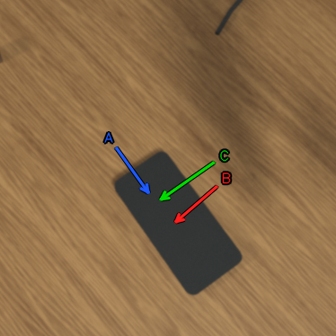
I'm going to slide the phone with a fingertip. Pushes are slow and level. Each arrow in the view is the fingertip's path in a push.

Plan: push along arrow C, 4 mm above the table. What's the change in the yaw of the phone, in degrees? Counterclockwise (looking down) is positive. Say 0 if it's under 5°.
29
